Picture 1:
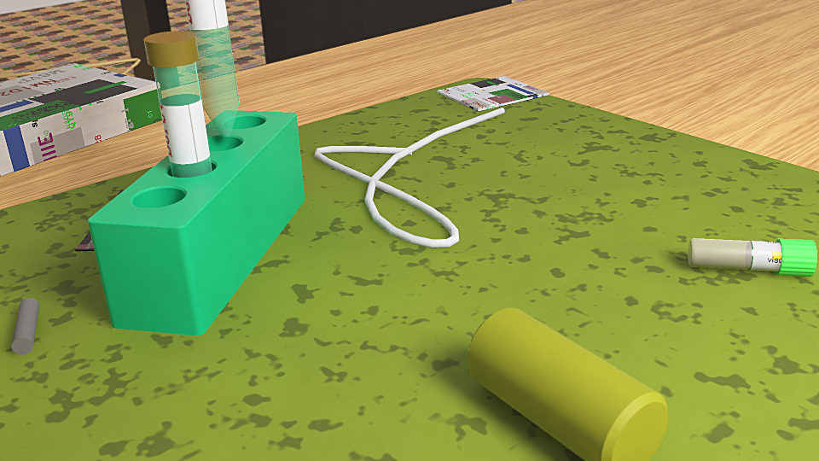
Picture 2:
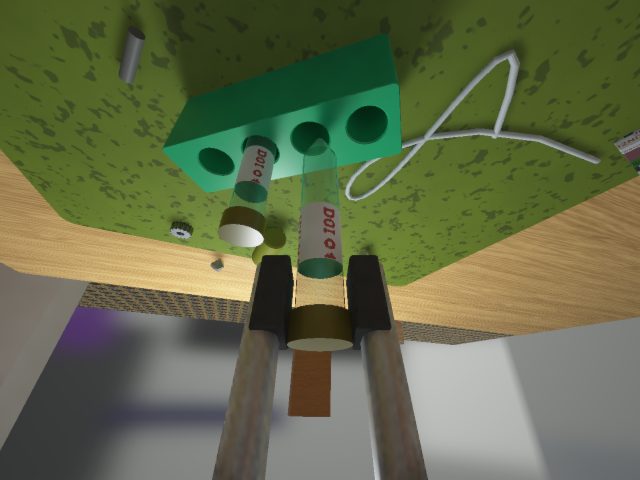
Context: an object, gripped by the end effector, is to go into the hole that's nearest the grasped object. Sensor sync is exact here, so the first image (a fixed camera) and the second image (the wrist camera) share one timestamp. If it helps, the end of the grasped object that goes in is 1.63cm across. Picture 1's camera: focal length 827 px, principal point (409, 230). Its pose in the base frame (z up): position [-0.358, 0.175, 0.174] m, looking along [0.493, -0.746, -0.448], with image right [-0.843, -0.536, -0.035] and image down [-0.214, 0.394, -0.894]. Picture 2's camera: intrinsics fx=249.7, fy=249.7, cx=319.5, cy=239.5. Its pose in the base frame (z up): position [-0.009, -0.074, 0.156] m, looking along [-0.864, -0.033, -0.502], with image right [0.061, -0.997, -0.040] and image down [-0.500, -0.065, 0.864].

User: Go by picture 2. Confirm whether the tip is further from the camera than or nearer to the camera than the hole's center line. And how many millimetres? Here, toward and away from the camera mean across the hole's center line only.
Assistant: nearer, 0.6 mm
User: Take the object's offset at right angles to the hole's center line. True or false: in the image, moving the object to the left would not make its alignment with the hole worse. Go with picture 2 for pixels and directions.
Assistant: True
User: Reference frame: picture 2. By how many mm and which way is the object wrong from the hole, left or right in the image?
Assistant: 4.9 mm right
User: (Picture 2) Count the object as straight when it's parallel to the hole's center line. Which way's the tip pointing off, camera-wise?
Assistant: Away from the camera.
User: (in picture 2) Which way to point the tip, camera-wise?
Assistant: Toward the camera.
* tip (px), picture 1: (226, 135)
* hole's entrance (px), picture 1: (219, 142)
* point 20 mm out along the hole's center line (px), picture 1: (213, 99)
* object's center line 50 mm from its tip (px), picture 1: (208, 23)
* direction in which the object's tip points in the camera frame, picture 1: [0.06, 0.92, 0.39]
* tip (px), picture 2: (320, 141)
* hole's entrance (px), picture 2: (310, 139)
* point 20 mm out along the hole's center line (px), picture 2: (308, 167)
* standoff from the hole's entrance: 1.6 mm
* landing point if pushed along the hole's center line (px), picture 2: (320, 139)
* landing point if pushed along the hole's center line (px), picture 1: (226, 139)
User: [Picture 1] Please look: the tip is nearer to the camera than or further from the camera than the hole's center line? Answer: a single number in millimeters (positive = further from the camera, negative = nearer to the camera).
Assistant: 3.8
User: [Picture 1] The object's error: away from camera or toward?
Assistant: Away from the camera.
